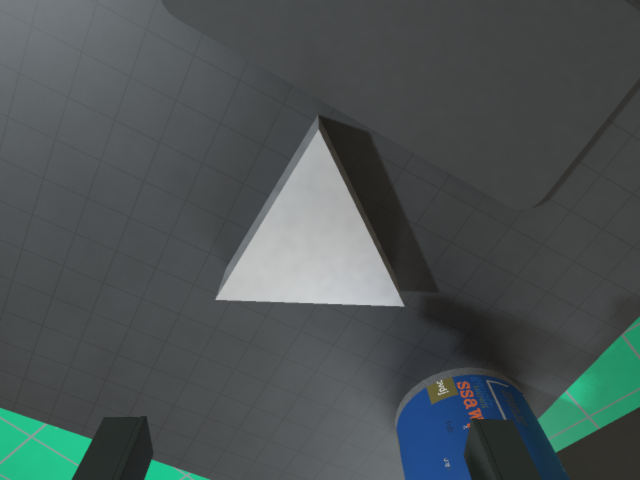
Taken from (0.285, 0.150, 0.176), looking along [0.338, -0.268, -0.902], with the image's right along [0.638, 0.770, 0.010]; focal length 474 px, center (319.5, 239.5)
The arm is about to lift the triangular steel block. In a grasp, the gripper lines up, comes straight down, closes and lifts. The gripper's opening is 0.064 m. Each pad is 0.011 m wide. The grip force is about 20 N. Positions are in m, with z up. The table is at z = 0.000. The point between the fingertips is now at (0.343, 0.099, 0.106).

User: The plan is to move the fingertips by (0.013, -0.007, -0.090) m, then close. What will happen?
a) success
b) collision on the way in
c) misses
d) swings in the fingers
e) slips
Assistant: b
